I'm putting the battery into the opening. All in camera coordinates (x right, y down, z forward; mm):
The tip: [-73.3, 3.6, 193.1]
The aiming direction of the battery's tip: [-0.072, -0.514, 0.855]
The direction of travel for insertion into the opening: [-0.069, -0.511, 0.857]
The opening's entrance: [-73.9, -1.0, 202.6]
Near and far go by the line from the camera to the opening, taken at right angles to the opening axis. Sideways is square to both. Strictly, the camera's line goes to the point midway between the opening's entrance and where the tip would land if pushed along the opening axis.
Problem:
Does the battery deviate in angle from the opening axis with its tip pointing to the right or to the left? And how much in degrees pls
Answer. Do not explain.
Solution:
0°
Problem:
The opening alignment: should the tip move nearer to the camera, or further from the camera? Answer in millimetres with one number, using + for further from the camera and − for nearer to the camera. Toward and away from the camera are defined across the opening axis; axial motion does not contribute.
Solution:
0.7
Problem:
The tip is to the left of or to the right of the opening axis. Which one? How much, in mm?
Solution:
left, 0.6 mm
